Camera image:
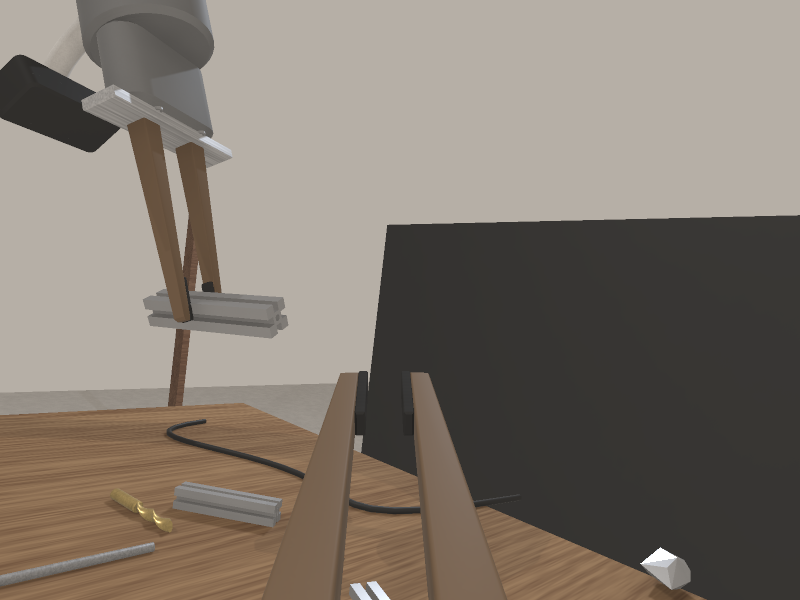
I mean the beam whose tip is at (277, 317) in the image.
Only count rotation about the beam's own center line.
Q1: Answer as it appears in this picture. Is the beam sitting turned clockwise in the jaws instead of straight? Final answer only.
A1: No
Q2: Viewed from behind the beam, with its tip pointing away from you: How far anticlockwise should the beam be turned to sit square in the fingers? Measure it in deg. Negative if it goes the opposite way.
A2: 27
